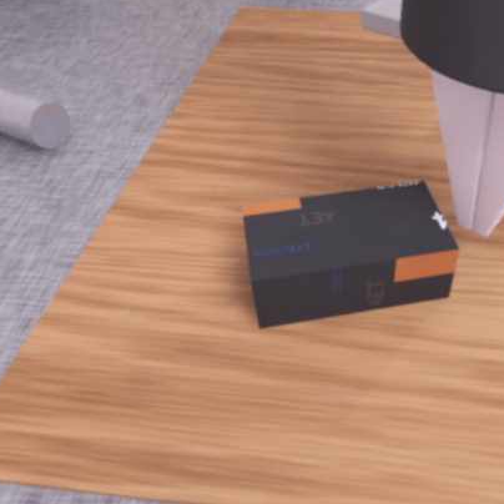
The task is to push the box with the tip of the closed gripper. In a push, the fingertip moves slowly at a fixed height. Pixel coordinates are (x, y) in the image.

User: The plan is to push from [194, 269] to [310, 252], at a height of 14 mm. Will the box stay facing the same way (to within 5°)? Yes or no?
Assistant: Yes

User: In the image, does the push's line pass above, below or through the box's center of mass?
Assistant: Through it

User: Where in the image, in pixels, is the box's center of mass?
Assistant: [345, 251]

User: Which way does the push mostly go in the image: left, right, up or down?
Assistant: right
